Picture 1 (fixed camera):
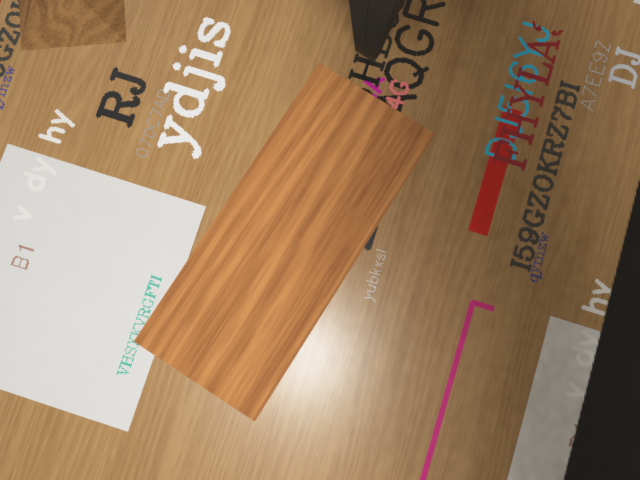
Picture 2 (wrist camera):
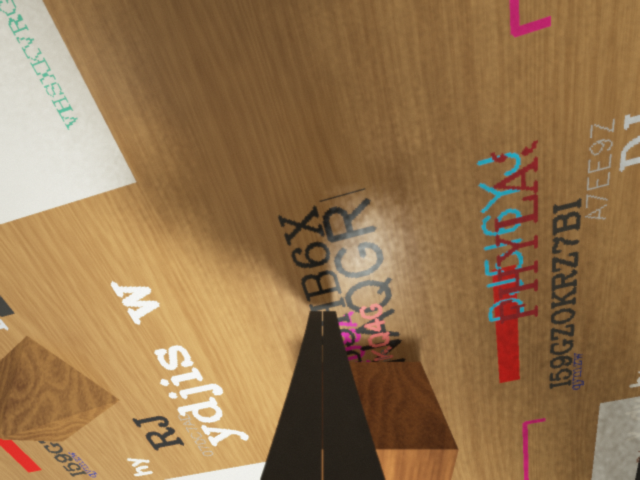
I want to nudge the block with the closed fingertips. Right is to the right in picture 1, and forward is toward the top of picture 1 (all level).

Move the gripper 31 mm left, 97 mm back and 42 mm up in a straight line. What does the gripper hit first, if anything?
The block
